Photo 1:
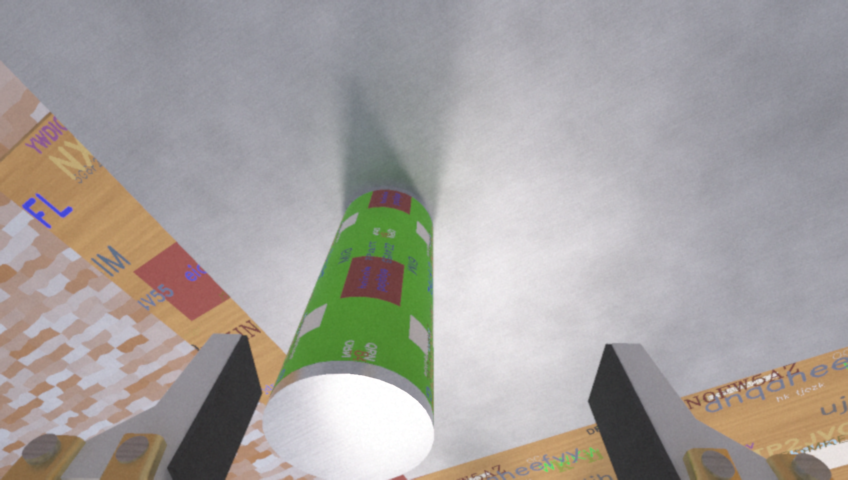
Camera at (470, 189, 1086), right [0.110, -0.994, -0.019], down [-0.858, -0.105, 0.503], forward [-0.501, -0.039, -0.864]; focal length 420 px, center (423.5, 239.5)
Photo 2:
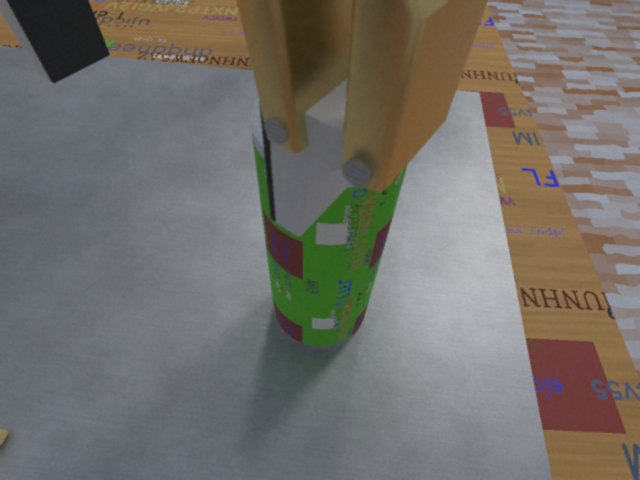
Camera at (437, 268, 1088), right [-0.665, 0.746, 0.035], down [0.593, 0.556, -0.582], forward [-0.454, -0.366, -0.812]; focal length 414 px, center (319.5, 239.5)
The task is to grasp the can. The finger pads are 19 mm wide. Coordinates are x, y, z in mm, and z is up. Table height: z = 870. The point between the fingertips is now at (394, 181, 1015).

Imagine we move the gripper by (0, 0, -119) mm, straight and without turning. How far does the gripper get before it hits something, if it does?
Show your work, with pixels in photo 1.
Path of the gripper's tip: (425, 368) to (429, 180)
Height above the table: 145 mm to 26 mm
After 76 mm, the body of the gripper hits the can at (346, 373).
Answer: About 76 mm
